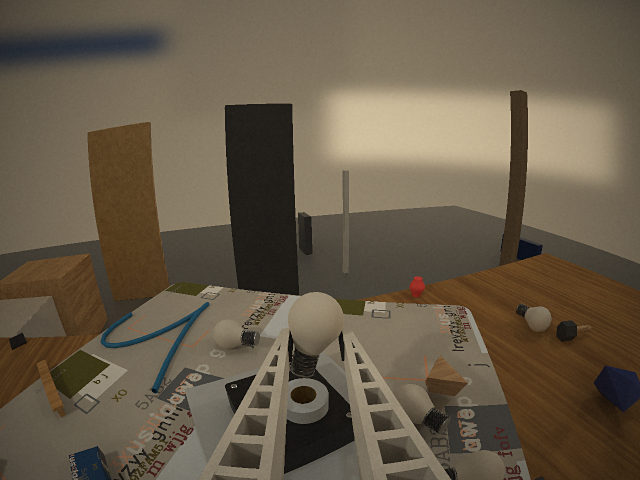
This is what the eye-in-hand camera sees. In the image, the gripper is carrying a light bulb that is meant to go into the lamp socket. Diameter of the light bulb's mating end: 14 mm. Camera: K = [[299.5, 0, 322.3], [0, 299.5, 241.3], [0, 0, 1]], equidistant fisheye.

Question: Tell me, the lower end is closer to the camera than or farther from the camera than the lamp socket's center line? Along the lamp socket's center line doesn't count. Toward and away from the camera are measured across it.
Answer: farther
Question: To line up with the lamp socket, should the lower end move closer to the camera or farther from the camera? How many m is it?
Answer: closer, 0.002 m
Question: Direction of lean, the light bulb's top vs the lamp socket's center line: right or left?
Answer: right
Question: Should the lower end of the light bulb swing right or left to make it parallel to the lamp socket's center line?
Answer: right
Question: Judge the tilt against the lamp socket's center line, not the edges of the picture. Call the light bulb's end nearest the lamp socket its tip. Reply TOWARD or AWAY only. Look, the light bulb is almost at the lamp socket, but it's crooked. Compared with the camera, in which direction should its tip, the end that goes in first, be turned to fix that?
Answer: AWAY
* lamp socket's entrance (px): [303, 394]
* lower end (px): [301, 371]
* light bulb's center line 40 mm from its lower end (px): [320, 303]
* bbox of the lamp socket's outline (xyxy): [290, 385, 316, 403]
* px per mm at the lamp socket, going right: 1.8
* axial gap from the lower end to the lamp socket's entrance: 0.016 m
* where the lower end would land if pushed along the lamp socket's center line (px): [303, 392]
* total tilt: 21°
